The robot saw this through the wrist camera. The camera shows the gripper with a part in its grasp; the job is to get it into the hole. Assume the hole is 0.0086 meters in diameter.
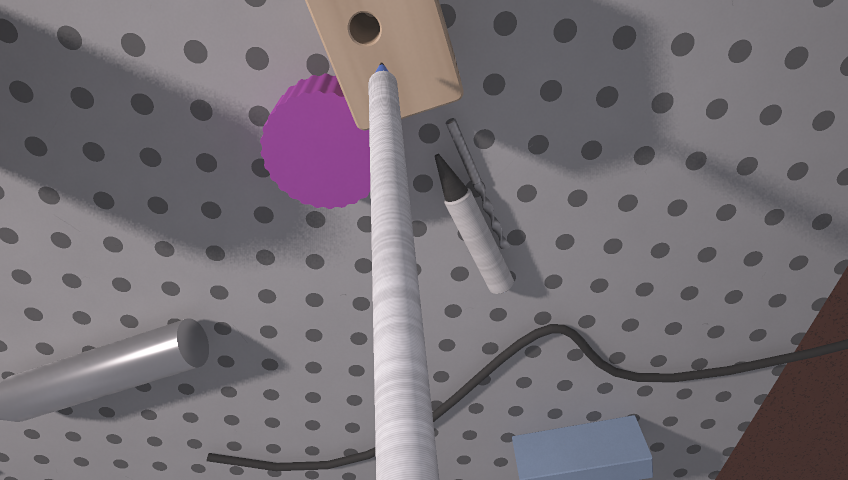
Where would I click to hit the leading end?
[381, 63]
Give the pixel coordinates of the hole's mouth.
[364, 28]
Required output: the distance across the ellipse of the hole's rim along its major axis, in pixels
32
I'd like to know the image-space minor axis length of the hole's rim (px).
30
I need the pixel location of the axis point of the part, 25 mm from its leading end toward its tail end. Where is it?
[384, 106]
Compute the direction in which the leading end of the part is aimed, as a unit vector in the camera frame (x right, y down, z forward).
[-0.08, -0.65, 0.75]
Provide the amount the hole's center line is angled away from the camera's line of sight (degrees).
12.4
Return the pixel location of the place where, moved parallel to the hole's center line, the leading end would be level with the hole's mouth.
[383, 56]
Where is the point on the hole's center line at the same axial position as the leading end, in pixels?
[362, 35]
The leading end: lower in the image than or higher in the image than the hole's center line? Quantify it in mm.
7.5 mm lower
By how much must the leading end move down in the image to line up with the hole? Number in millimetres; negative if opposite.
-7.5
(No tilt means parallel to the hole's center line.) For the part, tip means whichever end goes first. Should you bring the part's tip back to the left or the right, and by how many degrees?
The right, 3.9°
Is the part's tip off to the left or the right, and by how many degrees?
The left, 3.9°
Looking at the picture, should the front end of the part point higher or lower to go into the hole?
lower
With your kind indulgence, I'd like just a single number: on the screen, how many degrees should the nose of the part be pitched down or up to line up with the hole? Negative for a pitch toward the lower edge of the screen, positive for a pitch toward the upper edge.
-8.8°
